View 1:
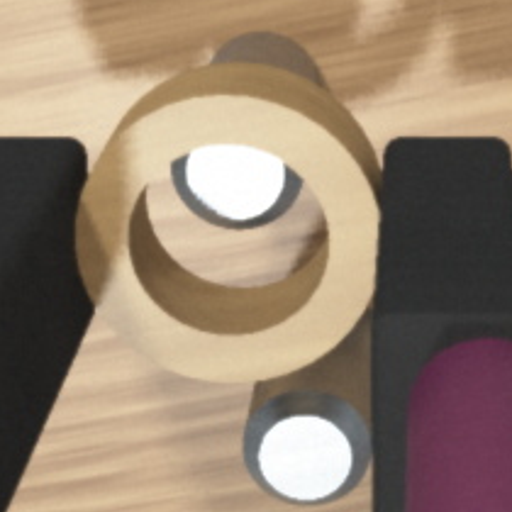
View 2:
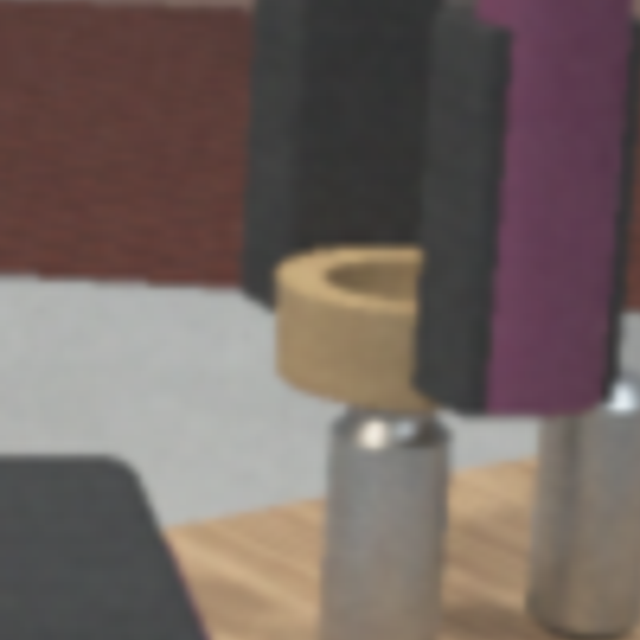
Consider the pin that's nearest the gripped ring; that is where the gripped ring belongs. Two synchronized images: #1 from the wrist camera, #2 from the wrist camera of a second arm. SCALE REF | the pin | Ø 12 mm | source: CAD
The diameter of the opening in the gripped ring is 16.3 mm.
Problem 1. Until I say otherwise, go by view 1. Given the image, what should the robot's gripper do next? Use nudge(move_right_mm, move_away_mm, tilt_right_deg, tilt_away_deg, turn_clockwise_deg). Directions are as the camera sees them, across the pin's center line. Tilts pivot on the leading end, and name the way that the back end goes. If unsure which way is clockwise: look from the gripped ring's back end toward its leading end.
nudge(-1.1, -0.9, 0, 0, 0)

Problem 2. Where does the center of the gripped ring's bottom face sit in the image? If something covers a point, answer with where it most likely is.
x=241, y=199

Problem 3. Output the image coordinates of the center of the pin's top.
x=235, y=173

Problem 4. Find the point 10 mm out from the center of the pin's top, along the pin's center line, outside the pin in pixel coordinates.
x=222, y=214

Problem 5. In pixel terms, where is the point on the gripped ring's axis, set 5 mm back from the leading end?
x=235, y=220

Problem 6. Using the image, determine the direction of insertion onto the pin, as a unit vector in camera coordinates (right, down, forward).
[0.00, -0.25, 0.97]

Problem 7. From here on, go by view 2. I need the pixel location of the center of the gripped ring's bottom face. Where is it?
x=400, y=376

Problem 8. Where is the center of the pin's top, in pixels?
x=392, y=412

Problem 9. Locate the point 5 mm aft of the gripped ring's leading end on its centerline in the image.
x=403, y=328

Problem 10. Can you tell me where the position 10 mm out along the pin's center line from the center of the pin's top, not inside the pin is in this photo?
x=398, y=315

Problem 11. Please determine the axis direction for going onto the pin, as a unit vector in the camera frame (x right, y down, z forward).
[-0.01, 0.97, 0.25]

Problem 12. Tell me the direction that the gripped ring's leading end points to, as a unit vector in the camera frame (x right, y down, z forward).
[-0.01, 0.97, 0.25]

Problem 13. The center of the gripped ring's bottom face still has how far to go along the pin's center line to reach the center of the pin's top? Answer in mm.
3 mm

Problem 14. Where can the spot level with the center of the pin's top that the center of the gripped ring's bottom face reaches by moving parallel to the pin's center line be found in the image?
x=398, y=409

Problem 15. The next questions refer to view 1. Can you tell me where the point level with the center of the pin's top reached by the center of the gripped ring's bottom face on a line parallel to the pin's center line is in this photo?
x=245, y=186

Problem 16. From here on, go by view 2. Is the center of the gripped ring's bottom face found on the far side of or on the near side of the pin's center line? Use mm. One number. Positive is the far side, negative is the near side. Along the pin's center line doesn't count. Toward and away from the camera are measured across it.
1

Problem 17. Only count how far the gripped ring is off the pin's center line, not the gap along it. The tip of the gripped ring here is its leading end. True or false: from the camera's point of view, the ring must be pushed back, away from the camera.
False
